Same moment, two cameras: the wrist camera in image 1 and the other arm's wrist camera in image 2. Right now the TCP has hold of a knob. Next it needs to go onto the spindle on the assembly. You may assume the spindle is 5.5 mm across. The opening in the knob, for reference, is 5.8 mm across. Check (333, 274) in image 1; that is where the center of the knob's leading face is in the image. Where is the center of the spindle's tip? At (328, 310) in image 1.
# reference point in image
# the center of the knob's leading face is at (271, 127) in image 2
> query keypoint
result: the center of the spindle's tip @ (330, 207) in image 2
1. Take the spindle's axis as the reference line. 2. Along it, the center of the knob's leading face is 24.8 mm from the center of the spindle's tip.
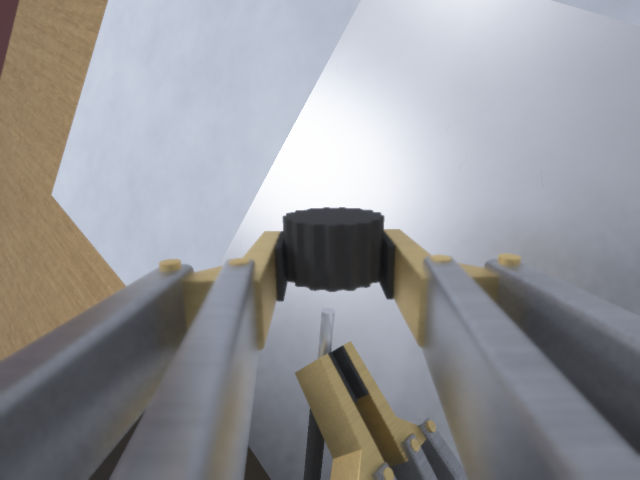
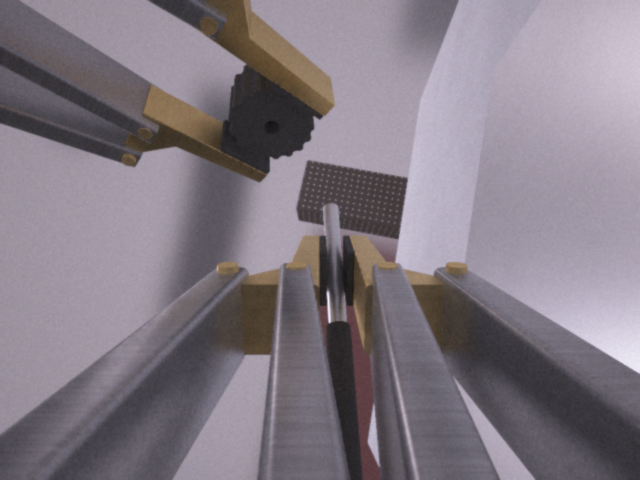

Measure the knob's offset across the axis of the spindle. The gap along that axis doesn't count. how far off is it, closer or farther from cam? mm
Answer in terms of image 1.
closer, 25.3 mm
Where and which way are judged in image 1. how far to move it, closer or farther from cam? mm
farther, 25.3 mm
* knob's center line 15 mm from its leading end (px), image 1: (333, 227)
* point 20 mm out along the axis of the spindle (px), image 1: (333, 262)
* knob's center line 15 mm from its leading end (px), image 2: (271, 101)
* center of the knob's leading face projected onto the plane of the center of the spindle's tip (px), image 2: (270, 182)
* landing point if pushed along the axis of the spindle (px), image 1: (326, 344)
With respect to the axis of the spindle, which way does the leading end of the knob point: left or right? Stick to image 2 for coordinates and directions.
right
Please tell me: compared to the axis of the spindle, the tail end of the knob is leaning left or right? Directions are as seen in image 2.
left
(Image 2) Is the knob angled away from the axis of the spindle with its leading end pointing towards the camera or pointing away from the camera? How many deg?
towards, 5 degrees
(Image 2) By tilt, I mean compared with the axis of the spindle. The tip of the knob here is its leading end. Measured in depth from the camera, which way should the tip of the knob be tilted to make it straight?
Away from the camera
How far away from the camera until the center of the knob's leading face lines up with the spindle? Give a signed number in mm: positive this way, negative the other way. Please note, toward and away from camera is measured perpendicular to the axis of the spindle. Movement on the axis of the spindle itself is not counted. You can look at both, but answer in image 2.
14.9
